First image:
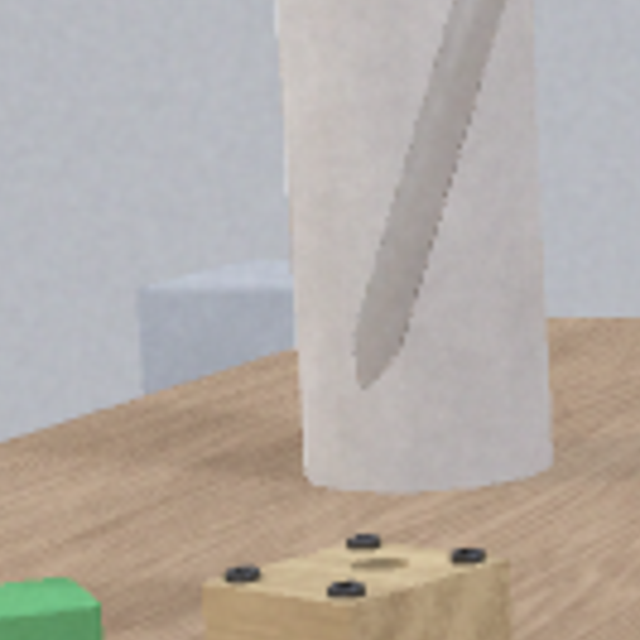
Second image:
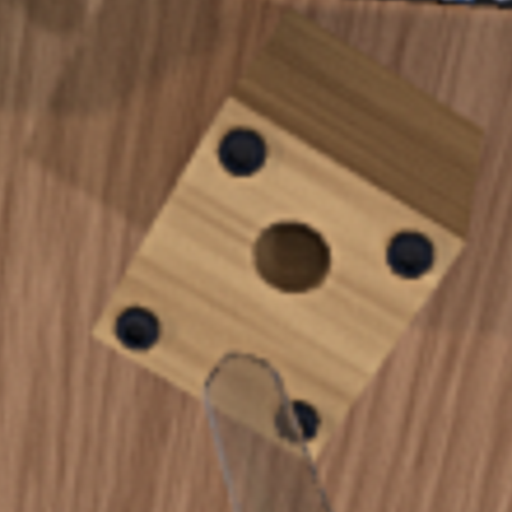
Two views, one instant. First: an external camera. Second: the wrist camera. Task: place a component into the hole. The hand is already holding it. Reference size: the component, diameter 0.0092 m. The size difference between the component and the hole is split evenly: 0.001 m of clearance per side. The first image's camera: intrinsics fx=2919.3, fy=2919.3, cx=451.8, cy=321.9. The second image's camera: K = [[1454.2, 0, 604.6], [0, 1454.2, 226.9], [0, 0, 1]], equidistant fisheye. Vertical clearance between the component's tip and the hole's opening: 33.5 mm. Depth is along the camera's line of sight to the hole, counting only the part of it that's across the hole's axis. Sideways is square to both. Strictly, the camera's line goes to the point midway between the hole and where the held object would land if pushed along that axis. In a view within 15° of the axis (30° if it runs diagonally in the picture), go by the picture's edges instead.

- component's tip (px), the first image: (363, 386)
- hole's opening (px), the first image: (378, 564)
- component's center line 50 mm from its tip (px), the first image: (440, 130)
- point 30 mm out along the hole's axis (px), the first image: (369, 406)
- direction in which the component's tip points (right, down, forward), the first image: [-0.29, 0.94, 0.17]
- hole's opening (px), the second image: (291, 257)
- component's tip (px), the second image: (232, 359)
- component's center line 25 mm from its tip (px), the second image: (268, 469)
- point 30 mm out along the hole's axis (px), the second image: (250, 361)
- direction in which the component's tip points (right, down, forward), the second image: [-0.37, -0.37, 0.85]
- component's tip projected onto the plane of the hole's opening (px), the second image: (282, 243)
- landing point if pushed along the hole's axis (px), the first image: (374, 562)
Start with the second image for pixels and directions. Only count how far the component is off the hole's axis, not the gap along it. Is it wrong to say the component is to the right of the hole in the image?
Yes
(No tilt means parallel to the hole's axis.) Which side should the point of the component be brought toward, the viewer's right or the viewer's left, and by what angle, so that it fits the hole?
The viewer's right, 18°
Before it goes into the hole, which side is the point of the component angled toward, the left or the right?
It's angled toward the left.
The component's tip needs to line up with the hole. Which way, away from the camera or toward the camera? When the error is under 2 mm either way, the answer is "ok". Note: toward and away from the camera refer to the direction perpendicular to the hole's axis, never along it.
ok
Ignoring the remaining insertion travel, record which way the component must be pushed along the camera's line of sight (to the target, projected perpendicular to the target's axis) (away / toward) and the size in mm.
Away, 1.5 mm
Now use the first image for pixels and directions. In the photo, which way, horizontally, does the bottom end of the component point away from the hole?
Left
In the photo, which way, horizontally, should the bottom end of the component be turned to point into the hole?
Right
